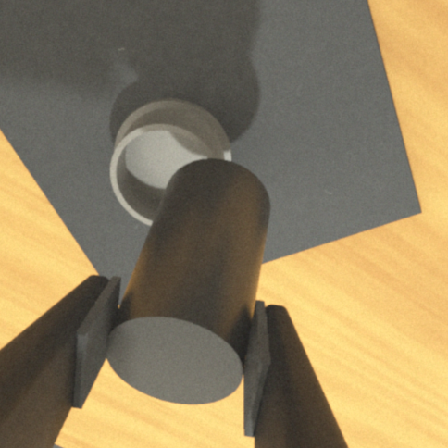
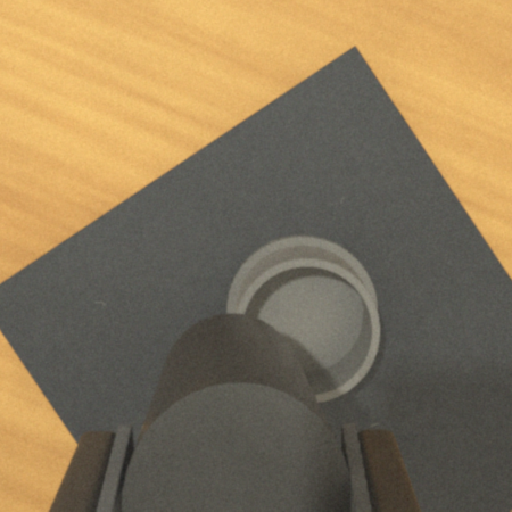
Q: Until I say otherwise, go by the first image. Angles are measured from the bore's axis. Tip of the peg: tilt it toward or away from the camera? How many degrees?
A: Away, 10°
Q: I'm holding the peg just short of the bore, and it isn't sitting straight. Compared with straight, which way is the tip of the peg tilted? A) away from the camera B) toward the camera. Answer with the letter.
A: B
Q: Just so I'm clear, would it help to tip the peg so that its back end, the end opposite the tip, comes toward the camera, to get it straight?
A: Yes
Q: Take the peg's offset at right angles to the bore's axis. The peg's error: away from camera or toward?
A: Toward the camera.
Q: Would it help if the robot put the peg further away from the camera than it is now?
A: Yes
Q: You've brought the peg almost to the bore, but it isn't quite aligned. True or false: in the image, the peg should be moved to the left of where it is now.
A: True
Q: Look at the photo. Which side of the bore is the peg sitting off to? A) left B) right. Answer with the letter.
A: B
